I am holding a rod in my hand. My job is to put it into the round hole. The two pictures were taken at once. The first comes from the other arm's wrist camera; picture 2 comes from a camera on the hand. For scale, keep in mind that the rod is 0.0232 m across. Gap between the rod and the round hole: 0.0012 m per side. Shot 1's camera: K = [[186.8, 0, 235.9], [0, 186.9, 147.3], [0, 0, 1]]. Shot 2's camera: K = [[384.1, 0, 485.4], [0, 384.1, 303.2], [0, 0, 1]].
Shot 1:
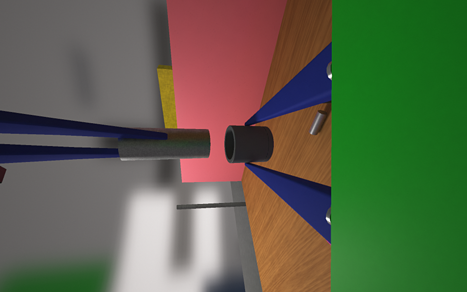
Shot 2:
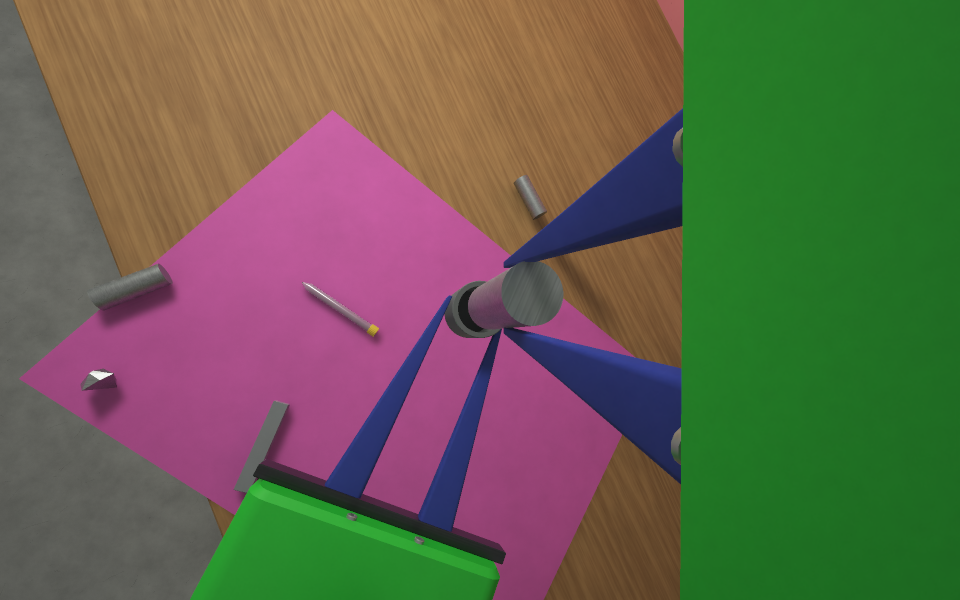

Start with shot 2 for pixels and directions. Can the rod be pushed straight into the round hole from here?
Yes. It's lined up and straight, so slide it straight in.
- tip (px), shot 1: (207, 143)
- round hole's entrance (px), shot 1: (229, 144)
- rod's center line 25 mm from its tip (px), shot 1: (174, 143)
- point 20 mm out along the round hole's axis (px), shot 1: (205, 144)
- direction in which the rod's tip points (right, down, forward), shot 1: [0.94, -0.01, 0.33]
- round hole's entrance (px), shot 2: (481, 309)
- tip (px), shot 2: (490, 306)
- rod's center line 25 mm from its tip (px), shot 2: (504, 301)
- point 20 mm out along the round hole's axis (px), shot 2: (490, 306)
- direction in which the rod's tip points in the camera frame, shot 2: [-0.24, 0.09, 0.97]
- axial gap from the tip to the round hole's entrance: 18 mm
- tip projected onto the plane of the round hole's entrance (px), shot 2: (482, 309)
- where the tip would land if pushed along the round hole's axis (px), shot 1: (229, 143)
